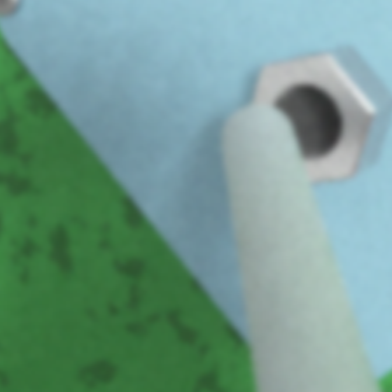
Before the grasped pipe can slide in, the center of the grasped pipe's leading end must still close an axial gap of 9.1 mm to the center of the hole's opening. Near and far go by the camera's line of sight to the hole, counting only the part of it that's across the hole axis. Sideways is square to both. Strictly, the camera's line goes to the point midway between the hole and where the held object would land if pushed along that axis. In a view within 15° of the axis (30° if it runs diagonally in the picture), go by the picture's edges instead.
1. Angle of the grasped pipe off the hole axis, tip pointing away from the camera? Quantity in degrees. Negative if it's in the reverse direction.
25.6
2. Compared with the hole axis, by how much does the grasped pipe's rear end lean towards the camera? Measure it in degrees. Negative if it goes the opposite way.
25.6
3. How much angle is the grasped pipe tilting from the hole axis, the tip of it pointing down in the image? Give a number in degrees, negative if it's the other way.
-20.3
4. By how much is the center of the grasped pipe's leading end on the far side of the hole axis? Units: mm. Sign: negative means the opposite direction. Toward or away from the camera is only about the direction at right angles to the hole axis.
3.1
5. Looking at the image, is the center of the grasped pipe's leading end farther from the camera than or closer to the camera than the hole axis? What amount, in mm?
Farther, 3.1 mm
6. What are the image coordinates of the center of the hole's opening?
(306, 122)
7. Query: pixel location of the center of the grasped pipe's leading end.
(257, 138)
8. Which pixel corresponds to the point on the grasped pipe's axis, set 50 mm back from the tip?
(302, 327)
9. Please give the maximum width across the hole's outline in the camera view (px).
79 px
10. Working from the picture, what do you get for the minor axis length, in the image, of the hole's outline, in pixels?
70 px
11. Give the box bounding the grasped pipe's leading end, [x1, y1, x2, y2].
[221, 105, 293, 171]
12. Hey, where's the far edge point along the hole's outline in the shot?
(274, 136)
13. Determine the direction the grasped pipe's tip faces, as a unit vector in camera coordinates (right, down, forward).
[-0.22, -0.36, 0.91]
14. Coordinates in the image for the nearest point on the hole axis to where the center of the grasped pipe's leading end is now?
(278, 134)
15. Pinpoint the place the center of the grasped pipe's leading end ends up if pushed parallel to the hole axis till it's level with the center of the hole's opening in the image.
(286, 126)
